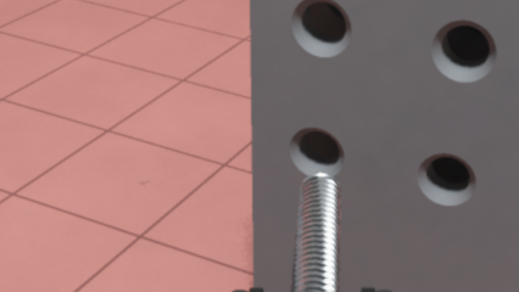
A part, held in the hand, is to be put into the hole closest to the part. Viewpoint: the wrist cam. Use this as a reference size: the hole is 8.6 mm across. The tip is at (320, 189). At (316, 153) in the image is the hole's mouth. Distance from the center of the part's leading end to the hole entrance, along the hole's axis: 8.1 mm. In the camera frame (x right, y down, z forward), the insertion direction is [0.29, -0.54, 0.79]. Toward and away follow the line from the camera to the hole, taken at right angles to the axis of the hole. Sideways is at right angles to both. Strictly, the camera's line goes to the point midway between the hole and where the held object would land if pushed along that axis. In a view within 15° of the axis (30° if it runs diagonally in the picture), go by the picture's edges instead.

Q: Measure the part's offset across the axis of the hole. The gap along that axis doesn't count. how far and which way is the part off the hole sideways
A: 4.6 mm right
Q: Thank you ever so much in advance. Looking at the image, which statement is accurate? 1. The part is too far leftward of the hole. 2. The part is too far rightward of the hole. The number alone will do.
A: 2
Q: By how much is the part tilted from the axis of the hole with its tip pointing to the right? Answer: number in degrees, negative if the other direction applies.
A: -15
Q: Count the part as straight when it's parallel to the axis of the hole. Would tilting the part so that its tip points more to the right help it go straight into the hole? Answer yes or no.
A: yes
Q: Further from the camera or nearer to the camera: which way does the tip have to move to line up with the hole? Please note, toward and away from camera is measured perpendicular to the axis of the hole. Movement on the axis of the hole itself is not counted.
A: nearer
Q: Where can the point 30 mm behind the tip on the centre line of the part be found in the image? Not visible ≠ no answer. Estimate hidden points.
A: (315, 285)
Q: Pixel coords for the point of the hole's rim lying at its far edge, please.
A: (307, 168)
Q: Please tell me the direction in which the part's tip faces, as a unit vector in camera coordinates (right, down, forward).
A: [0.00, -0.57, 0.82]
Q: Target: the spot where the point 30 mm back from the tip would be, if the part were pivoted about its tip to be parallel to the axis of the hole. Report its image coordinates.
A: (262, 279)
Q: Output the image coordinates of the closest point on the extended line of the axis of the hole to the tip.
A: (302, 173)
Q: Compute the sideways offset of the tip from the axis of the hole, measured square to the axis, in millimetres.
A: 4.6 mm
